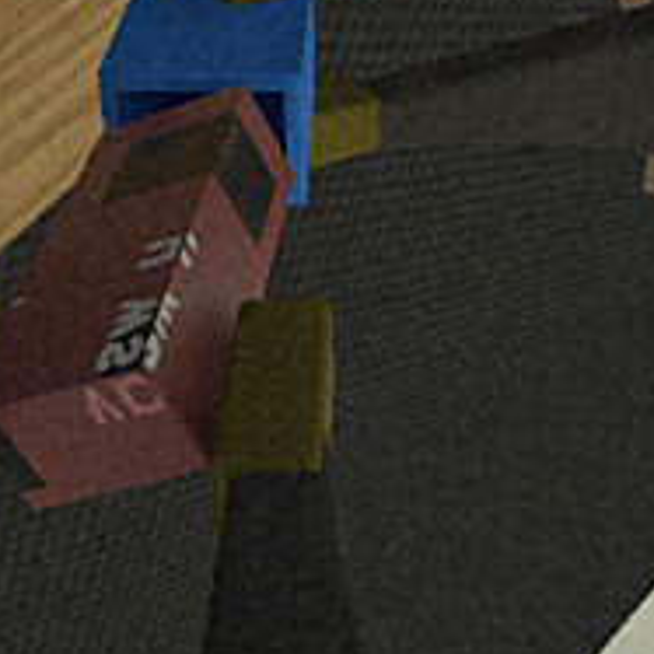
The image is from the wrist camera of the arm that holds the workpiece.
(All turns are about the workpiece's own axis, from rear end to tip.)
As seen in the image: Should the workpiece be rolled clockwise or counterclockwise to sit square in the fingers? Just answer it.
clockwise
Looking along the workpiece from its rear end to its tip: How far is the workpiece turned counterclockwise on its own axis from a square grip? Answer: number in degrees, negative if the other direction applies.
23
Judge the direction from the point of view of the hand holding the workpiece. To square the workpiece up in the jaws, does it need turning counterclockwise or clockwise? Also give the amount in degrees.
23° clockwise
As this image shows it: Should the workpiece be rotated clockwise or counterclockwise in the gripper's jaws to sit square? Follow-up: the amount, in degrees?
23° clockwise
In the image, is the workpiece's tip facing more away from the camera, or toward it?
away
